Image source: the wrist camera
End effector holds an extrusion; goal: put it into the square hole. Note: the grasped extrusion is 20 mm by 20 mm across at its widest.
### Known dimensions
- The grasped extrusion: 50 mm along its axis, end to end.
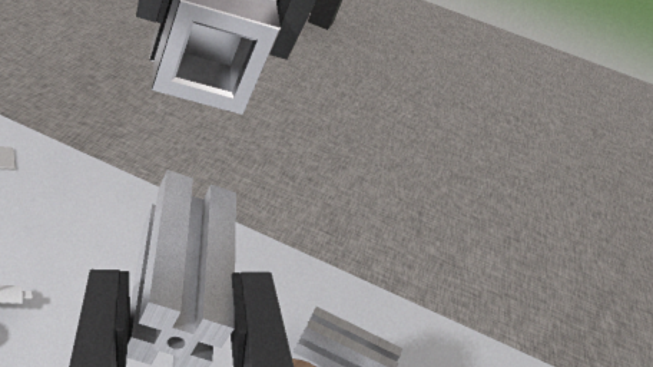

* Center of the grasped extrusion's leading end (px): (188, 208)
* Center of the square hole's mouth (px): (213, 60)
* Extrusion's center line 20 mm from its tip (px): (184, 256)
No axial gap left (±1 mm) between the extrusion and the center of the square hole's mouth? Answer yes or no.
No
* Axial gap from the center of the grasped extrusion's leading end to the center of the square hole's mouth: 66.1 mm
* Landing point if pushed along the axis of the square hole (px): (191, 85)
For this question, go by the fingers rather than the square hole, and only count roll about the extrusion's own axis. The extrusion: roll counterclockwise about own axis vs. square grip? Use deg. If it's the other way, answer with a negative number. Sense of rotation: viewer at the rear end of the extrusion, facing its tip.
-19
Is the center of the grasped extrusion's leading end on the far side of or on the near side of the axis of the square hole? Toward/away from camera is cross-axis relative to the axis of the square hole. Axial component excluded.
Far side
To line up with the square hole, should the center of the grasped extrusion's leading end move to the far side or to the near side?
Near side
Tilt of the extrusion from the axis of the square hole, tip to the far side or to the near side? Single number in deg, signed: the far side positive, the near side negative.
1
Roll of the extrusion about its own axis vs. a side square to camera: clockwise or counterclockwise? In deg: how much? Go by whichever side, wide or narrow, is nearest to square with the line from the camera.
17° clockwise
